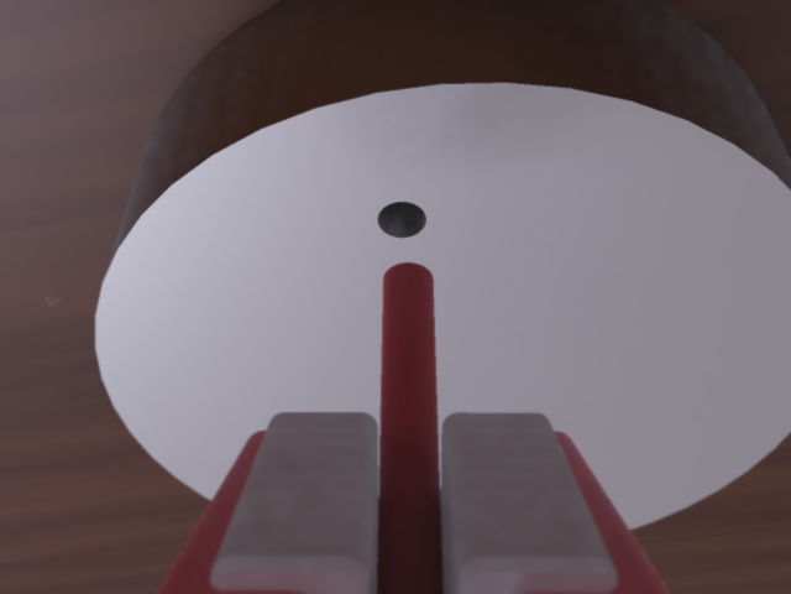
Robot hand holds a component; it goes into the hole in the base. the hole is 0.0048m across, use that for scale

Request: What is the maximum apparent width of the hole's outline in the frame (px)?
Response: 49
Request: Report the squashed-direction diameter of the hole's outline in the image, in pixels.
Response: 36
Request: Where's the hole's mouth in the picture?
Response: (402, 220)
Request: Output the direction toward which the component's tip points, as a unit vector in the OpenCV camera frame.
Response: [0.01, -0.73, 0.69]
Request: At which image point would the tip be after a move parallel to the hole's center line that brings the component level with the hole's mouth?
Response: (407, 191)
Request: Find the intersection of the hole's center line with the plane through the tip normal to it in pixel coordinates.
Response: (401, 309)
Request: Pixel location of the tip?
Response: (408, 280)
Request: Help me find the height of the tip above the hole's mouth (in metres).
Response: 0.0117
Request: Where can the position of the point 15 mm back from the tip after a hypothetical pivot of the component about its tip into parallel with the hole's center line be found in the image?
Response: (409, 424)
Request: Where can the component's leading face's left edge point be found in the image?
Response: (382, 280)
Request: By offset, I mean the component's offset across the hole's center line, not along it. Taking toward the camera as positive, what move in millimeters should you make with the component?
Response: -3.7 mm
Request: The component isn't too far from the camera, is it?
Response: No, it isn't.
